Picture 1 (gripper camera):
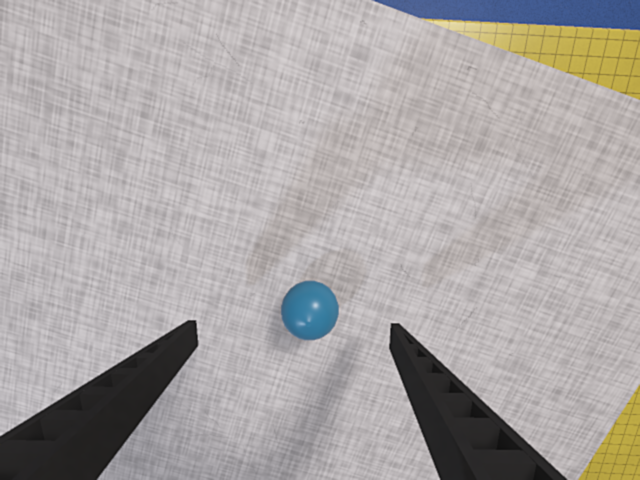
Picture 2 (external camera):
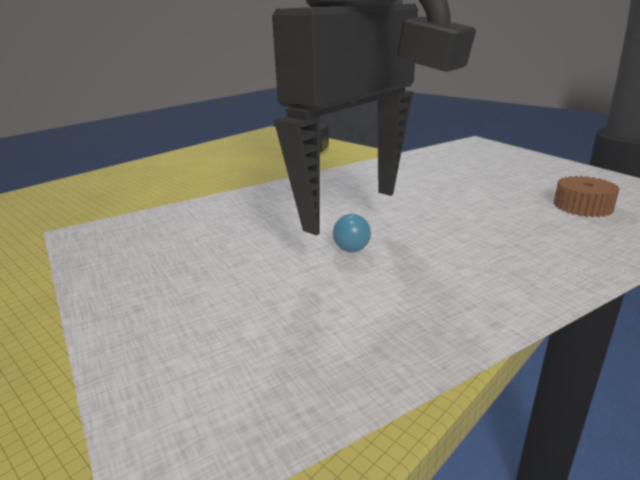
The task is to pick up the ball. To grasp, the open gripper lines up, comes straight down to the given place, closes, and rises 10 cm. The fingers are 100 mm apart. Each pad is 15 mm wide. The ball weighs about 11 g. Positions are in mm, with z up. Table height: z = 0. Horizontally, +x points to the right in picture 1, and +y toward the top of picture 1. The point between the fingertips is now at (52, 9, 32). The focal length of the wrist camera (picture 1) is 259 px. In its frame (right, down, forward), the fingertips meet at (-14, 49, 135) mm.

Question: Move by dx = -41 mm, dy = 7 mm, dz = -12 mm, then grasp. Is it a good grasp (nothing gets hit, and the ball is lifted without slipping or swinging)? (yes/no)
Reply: no

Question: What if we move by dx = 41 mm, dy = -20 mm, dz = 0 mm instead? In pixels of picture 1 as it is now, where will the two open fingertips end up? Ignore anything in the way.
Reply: (276, 367) and (465, 370)

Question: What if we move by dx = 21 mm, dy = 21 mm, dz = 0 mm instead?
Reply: (234, 295) and (432, 298)

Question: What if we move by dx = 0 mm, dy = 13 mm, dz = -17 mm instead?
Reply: (209, 296) and (383, 298)
